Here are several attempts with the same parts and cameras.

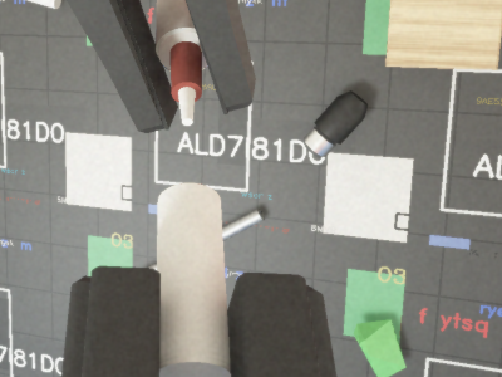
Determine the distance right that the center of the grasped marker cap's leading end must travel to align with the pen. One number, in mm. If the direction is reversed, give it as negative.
0.0
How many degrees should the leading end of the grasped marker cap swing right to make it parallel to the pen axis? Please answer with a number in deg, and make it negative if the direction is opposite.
0
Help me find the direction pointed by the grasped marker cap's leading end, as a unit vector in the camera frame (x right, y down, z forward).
[0.01, -0.75, 0.66]

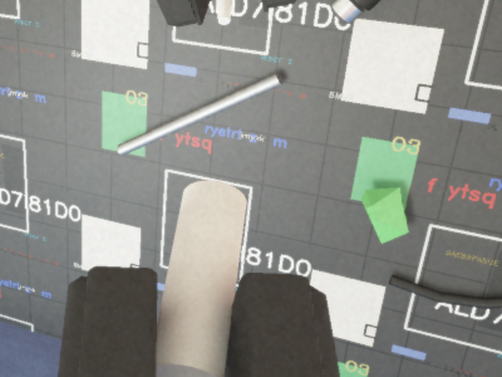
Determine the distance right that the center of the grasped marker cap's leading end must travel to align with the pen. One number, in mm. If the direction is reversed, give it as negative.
1.1
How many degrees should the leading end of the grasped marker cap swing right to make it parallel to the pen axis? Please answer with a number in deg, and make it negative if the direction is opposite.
-7
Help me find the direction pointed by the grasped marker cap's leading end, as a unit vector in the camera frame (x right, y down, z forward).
[0.19, -0.78, 0.59]

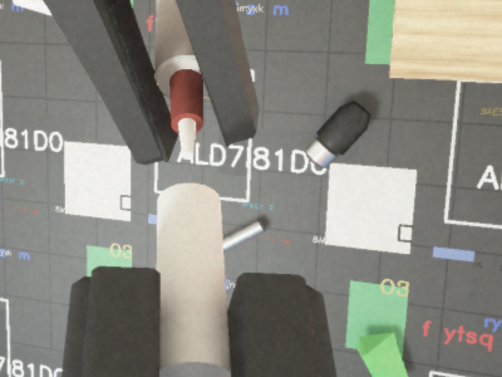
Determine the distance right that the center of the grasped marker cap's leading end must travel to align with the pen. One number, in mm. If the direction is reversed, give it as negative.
0.0
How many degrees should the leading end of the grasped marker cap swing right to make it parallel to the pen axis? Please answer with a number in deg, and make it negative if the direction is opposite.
0
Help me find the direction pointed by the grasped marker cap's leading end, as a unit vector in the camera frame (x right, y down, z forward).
[0.01, -0.75, 0.66]

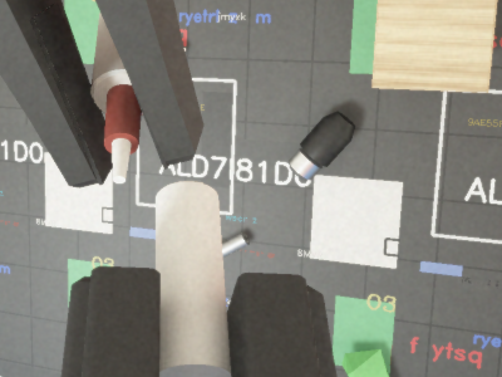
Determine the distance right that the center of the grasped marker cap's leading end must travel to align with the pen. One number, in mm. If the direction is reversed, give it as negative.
-10.8
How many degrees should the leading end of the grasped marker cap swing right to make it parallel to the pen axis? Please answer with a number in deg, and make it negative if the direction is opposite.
1
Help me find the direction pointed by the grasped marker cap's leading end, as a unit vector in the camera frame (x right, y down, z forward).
[0.00, -0.77, 0.64]

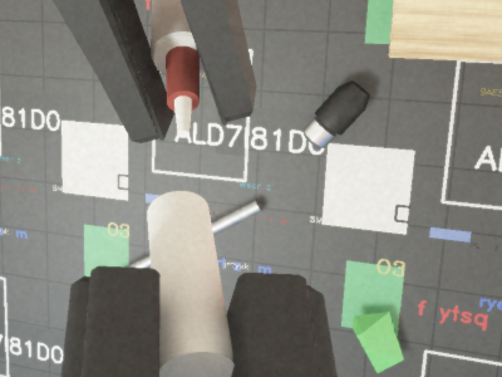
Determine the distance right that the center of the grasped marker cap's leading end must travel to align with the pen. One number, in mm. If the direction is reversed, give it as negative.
1.0
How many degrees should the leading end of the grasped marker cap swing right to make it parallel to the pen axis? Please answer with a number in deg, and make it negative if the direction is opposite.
5
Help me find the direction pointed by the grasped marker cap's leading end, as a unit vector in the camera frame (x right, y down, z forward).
[-0.06, -0.65, 0.76]

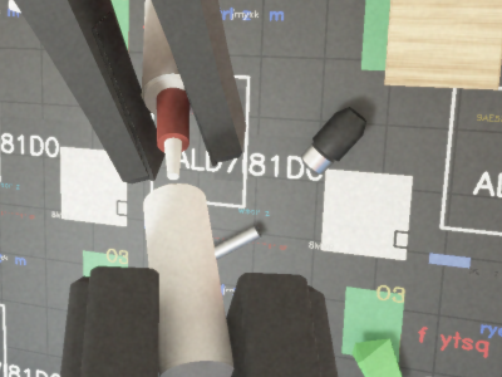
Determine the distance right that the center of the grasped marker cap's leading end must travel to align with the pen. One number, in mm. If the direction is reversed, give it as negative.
-0.2
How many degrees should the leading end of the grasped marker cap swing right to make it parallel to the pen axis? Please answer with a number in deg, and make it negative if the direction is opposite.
6
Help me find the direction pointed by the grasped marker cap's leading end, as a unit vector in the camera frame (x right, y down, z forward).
[-0.09, -0.74, 0.67]

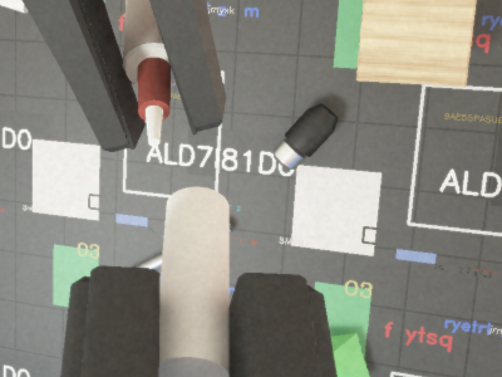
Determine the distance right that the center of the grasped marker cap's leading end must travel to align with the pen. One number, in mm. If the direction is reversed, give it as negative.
-7.0
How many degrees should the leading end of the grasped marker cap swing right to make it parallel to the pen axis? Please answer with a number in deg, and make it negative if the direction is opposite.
-4
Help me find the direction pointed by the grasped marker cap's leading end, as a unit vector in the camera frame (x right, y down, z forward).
[0.08, -0.70, 0.71]

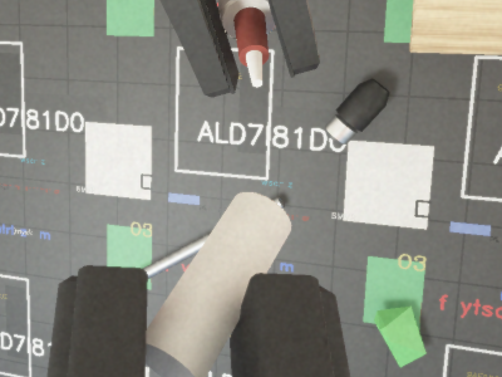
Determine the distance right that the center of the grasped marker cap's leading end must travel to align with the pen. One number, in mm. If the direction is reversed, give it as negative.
1.7
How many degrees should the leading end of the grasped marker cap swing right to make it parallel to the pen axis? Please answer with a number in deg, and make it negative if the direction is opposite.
-31
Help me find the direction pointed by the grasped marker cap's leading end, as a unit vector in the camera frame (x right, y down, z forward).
[0.53, -0.65, 0.54]
